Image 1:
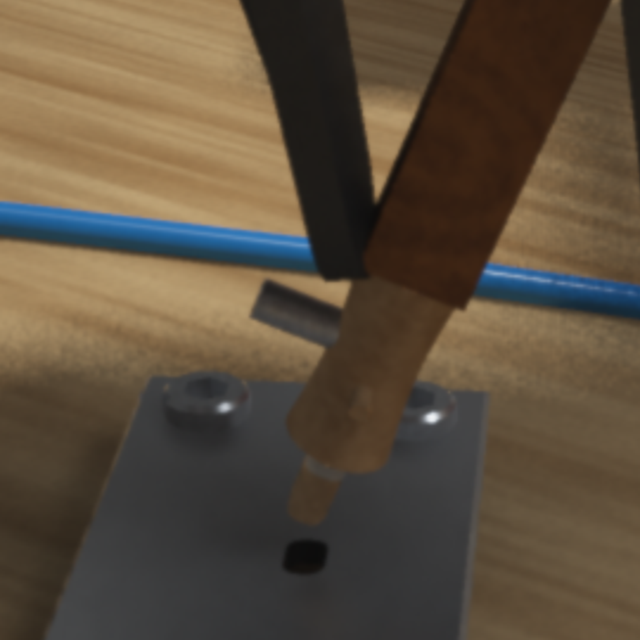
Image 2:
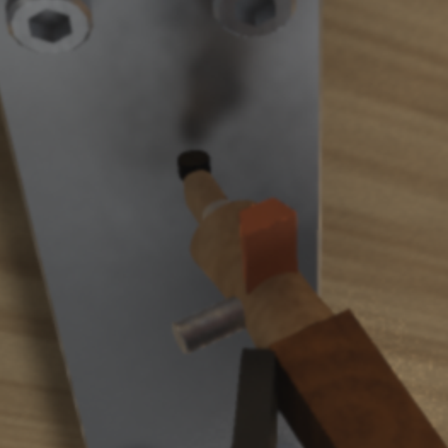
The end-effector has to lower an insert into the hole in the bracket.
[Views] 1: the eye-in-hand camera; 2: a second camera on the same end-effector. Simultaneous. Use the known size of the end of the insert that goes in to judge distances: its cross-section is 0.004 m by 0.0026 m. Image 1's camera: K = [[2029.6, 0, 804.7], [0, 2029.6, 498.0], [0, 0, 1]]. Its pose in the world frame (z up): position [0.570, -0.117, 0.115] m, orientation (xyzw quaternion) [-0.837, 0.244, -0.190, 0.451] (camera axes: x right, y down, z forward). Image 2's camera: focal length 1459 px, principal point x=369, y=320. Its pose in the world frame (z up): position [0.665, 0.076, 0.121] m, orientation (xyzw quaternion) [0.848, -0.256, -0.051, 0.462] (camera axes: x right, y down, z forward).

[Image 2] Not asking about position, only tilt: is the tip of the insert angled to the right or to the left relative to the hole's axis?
Left
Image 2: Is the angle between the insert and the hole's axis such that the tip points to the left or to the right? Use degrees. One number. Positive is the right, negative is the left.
-22
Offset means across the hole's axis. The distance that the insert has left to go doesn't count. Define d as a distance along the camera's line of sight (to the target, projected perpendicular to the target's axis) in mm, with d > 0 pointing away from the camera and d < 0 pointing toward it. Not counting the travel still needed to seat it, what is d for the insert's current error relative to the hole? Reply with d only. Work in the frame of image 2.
-1.1
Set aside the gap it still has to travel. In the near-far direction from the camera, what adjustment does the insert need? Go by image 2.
Move it farther from the camera.
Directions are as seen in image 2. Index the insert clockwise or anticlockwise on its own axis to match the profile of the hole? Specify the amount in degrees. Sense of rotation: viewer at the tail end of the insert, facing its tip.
0 degrees
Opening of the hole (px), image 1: x=305, y=556
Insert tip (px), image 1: x=305, y=509
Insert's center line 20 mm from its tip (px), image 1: x=416, y=264
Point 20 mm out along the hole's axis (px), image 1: x=296, y=292
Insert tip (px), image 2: x=195, y=185
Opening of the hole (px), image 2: x=194, y=166
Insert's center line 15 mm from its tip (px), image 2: x=279, y=309
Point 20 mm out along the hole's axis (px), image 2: x=215, y=356
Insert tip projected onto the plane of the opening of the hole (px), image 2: x=192, y=158
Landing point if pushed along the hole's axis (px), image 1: x=306, y=547
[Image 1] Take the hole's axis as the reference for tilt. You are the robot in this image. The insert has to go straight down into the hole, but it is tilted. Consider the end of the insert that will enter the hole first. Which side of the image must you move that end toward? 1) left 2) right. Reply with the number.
2
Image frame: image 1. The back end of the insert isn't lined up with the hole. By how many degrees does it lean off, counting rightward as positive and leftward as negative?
+22°
